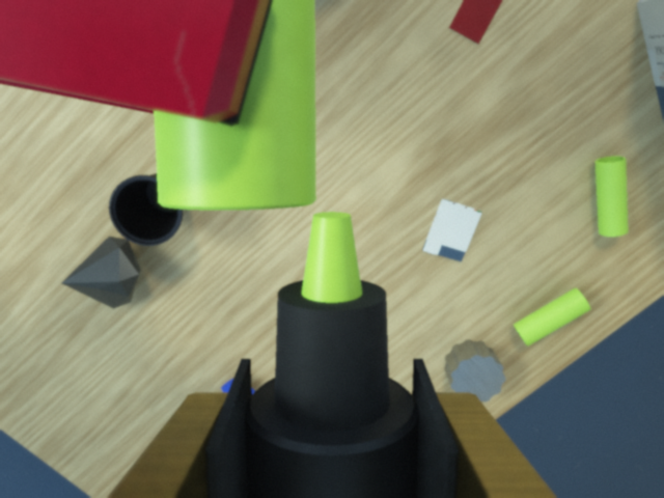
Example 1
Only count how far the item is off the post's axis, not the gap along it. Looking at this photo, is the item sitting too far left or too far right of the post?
It's sitting too far left.

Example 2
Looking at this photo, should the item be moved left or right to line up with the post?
It should be moved right.

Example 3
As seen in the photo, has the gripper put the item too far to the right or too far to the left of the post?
It has put it too far to the left.

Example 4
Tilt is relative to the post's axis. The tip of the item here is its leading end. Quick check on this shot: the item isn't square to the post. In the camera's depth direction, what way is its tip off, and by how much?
Toward the camera, 4°
